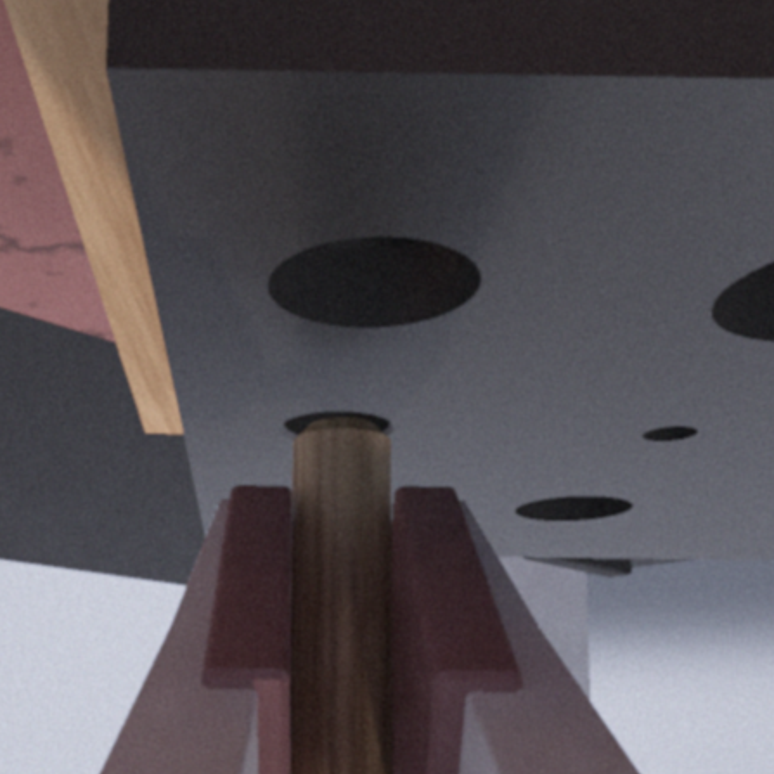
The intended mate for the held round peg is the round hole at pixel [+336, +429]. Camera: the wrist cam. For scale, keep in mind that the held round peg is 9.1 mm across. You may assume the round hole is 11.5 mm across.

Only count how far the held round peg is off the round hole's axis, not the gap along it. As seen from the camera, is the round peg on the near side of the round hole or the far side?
near
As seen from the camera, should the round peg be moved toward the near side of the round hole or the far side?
far
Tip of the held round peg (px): (341, 427)
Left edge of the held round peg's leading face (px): (308, 428)
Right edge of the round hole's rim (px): (390, 428)
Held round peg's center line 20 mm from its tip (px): (341, 644)
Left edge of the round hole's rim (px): (284, 429)
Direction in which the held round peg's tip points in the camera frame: [0.01, -0.99, 0.15]
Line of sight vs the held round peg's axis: 72.8 degrees
